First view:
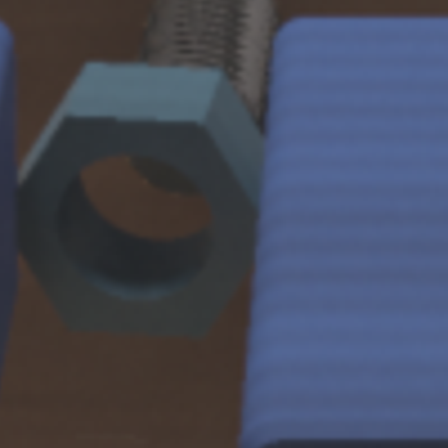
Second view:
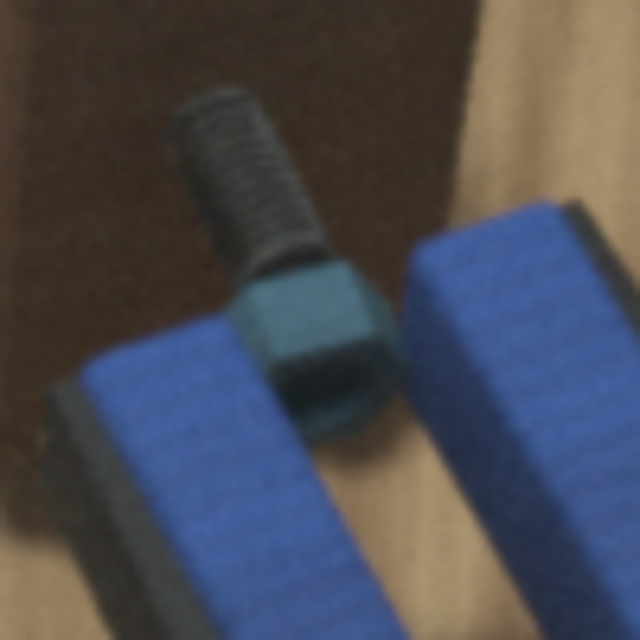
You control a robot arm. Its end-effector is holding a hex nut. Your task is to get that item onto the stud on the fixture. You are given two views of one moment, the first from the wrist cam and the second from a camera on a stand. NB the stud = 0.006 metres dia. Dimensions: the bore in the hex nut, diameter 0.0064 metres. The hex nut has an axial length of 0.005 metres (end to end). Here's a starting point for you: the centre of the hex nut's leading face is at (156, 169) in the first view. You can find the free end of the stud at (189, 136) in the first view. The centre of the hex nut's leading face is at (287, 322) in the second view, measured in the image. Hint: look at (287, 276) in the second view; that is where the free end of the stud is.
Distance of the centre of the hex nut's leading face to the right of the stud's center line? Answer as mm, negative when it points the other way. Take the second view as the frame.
-1.1

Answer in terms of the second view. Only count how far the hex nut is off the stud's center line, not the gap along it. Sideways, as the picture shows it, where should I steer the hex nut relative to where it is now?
Further right
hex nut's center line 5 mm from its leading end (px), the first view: (135, 226)
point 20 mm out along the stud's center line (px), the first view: (131, 377)
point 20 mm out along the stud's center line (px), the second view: (434, 571)
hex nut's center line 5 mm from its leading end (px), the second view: (319, 396)
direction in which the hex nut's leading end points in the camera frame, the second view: [-0.30, -0.79, 0.53]
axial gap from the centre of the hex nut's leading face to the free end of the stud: 2.6 mm
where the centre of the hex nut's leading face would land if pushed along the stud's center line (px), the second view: (269, 284)
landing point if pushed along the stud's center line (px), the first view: (164, 140)

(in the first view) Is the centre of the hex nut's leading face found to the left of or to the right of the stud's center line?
left

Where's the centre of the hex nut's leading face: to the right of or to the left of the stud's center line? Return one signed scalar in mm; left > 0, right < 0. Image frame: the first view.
1.0
